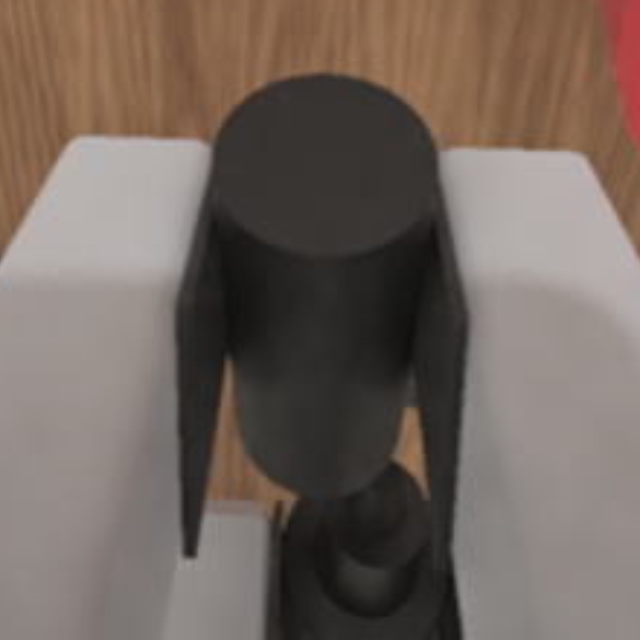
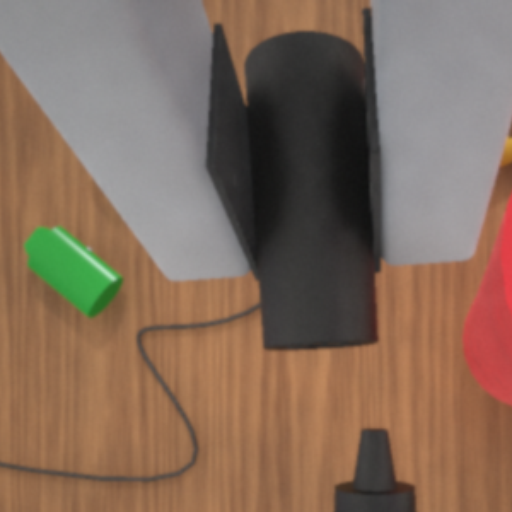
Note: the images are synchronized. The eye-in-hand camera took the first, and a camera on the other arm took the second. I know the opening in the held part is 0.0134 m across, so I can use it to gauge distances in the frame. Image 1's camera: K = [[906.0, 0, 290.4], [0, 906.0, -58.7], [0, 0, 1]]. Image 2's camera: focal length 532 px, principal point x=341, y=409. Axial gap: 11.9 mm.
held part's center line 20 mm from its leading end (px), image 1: x=321, y=294
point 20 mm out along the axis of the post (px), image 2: x=374, y=287
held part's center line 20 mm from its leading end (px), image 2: x=312, y=204
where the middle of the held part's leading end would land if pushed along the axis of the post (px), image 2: x=321, y=429
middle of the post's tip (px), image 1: x=384, y=474
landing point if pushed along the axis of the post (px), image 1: x=312, y=464
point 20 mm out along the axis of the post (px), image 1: x=406, y=374
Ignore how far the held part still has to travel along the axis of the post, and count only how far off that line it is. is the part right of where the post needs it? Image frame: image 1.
no
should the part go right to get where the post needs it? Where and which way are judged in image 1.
yes
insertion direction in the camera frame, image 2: [0.01, 1.00, 0.04]
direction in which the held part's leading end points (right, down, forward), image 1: [0.01, 0.79, 0.61]
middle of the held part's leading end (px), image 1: x=319, y=407
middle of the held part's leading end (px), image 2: x=321, y=346
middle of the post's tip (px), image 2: x=374, y=429
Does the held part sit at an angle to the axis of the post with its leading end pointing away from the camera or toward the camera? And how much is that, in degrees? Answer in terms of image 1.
2 deg away
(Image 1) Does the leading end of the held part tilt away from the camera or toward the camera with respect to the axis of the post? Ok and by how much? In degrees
2 deg away
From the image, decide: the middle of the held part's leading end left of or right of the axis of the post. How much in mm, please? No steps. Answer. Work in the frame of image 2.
8 mm left
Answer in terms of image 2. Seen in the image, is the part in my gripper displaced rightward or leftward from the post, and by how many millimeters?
Leftward, 8 mm
